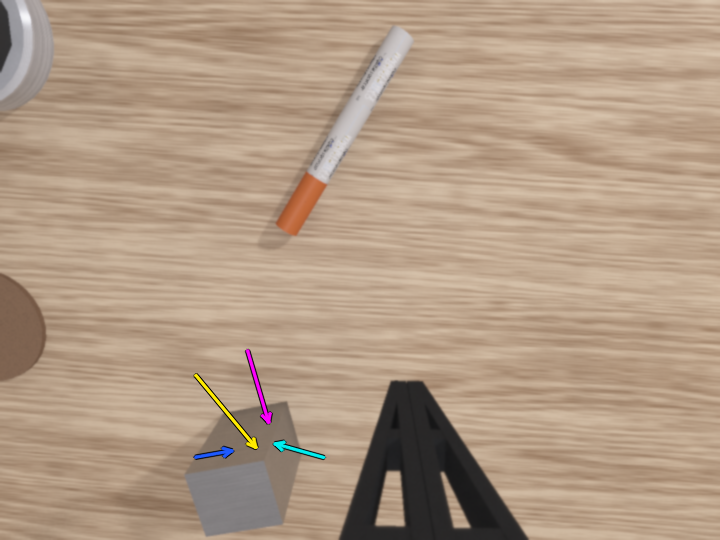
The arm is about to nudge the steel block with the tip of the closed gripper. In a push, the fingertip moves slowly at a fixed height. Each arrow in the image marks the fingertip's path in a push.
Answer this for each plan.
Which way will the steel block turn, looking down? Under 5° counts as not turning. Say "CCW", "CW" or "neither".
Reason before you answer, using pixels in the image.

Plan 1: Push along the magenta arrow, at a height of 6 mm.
Center of mass: (250, 462)
Path: (247, 350) to (268, 422)
Looking along the push, its line passes 9 mm left of the center of mass.
Pushing on the left turns it clockwise.
Answer: CW
